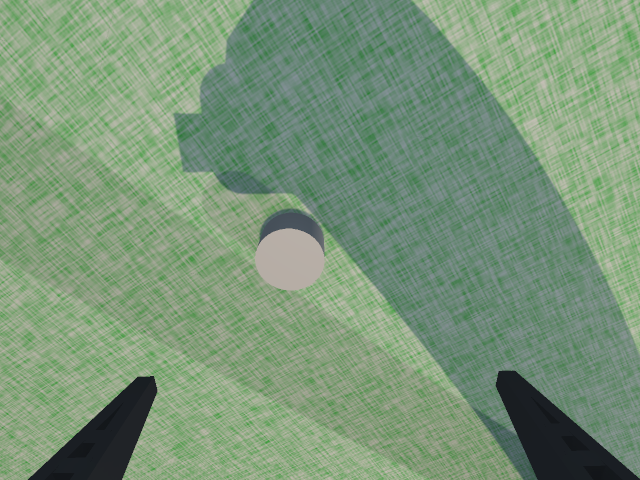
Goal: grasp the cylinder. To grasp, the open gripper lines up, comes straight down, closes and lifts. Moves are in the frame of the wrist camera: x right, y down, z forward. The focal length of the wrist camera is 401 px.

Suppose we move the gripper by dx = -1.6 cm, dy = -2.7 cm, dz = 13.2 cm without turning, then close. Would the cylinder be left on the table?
No
